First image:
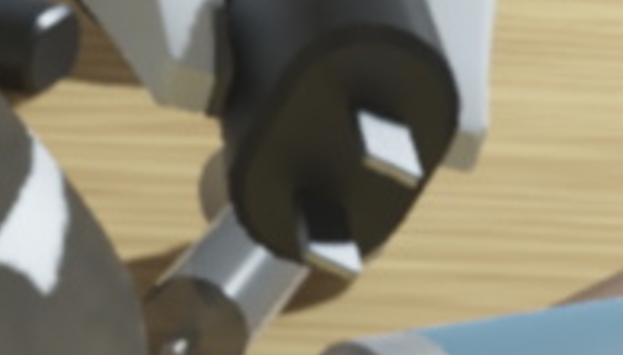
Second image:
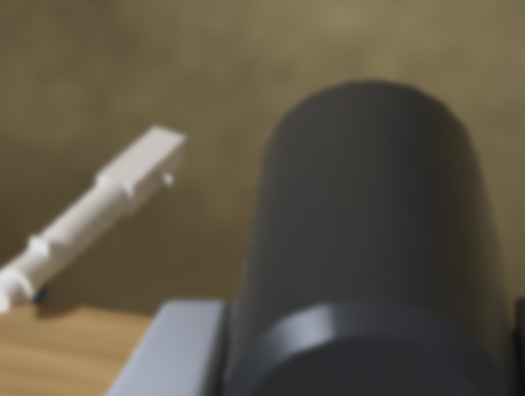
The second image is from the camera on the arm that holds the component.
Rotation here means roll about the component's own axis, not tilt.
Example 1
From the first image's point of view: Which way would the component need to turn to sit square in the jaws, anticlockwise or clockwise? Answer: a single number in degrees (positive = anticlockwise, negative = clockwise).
13.8
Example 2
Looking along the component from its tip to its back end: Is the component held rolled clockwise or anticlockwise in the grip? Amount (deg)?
Clockwise, 13.8°
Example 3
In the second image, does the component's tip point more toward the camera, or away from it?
Away
